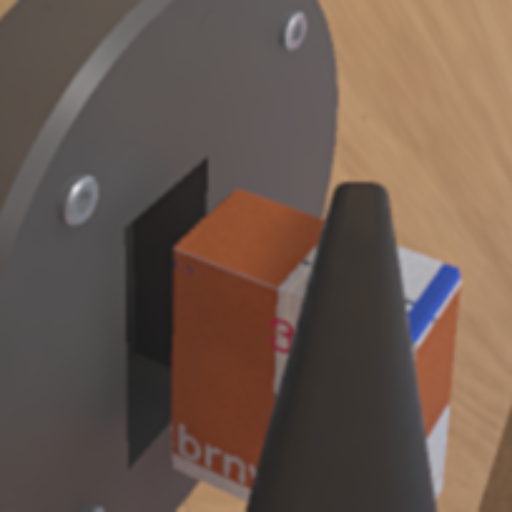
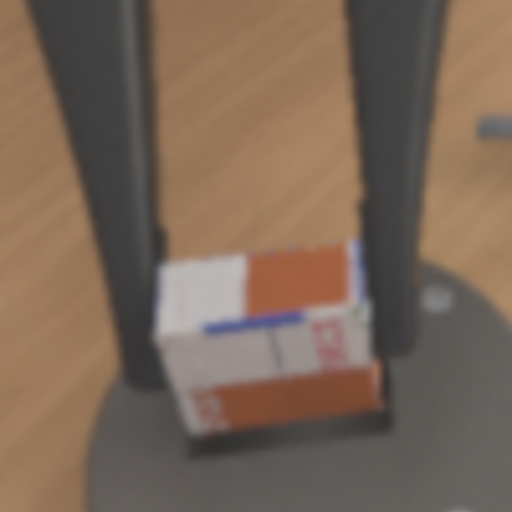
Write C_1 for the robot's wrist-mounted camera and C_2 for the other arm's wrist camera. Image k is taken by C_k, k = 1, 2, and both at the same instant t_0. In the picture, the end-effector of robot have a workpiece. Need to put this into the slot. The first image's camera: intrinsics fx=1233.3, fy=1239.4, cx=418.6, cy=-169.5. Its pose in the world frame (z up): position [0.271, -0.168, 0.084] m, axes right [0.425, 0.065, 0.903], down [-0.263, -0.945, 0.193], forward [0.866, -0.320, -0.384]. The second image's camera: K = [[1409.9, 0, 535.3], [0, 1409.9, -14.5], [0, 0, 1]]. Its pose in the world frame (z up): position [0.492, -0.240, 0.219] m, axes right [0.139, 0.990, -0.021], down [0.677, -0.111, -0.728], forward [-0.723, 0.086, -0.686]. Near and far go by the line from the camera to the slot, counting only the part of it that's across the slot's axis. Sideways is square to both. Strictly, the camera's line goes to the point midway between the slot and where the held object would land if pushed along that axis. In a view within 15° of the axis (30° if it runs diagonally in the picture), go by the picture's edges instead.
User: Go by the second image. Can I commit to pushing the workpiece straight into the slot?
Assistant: Yes. It's lined up and straight, so push it straight in.
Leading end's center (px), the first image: (201, 325)
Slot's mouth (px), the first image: (168, 311)
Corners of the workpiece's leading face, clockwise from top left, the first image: (172, 247), (230, 193), (226, 394), (172, 458)
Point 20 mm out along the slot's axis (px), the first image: (320, 375)
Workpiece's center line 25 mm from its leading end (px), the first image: (398, 407)
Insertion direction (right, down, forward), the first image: [-0.90, -0.19, 0.38]
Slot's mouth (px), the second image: (290, 403)
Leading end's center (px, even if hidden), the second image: (286, 388)
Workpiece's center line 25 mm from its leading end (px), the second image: (262, 299)
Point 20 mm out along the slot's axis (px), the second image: (272, 335)
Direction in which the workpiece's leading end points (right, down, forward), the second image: [0.02, 0.73, 0.69]
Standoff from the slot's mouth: 4.6 mm
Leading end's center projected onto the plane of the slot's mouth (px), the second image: (290, 403)
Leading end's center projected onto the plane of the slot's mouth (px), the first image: (168, 311)
